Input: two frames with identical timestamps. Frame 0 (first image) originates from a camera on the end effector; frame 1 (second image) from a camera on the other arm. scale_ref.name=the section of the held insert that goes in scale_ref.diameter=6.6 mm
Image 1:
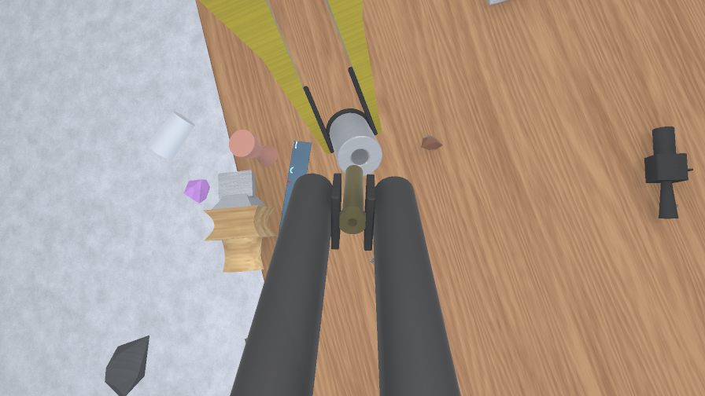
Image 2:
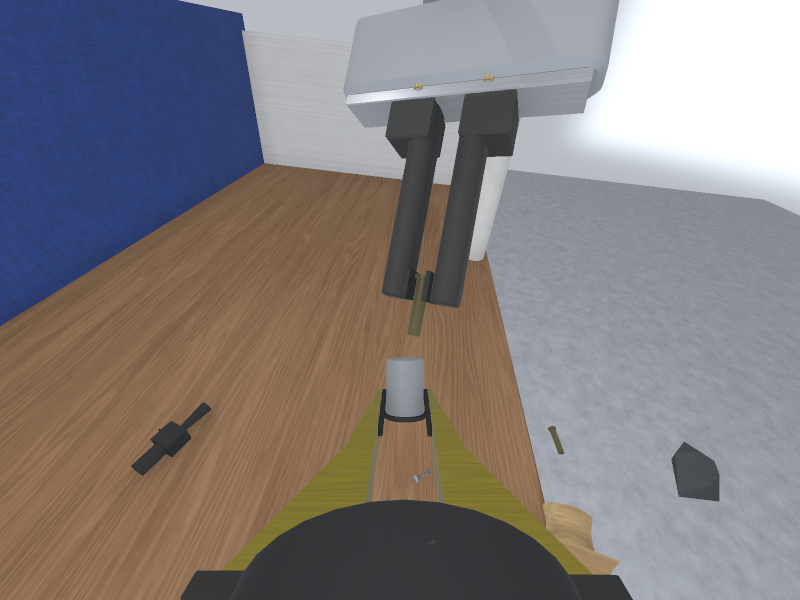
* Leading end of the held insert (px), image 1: (354, 172)
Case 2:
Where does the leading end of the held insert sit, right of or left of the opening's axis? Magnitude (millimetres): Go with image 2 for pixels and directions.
Right, 4.2 mm
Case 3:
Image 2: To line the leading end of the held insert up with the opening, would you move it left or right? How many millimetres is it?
Left, 4.2 mm
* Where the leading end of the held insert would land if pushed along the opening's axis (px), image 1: (349, 158)
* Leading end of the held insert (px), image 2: (413, 335)
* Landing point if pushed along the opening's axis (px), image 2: (413, 359)
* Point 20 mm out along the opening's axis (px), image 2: (404, 317)
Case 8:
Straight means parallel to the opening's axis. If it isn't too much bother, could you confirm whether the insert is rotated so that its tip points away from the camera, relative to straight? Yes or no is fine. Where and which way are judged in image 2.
Yes
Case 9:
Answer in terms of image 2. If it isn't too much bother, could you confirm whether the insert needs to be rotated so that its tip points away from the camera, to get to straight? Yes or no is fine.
No
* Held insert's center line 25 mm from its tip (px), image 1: (352, 213)
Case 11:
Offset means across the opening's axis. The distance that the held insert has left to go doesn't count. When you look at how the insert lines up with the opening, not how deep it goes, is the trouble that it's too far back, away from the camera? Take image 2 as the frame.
No
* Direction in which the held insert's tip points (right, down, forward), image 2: [-0.18, 0.98, -0.03]
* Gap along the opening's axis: 11.4 mm
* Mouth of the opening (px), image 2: (404, 358)
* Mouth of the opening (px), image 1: (360, 157)
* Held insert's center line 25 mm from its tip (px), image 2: (422, 285)
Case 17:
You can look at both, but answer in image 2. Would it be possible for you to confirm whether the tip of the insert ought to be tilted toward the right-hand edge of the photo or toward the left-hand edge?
It ought to be tilted toward the right-hand edge.
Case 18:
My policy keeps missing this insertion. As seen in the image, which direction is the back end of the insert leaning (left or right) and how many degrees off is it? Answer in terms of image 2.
Right, 11 degrees
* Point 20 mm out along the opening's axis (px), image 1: (371, 183)
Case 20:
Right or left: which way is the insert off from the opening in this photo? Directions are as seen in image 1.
It's off to the left.
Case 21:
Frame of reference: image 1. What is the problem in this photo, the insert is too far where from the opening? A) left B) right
A
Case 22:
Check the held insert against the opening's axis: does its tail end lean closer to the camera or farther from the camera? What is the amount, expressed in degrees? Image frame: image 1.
Closer, 4°
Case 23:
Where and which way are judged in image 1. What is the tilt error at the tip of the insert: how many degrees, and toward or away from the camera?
4° away from the camera
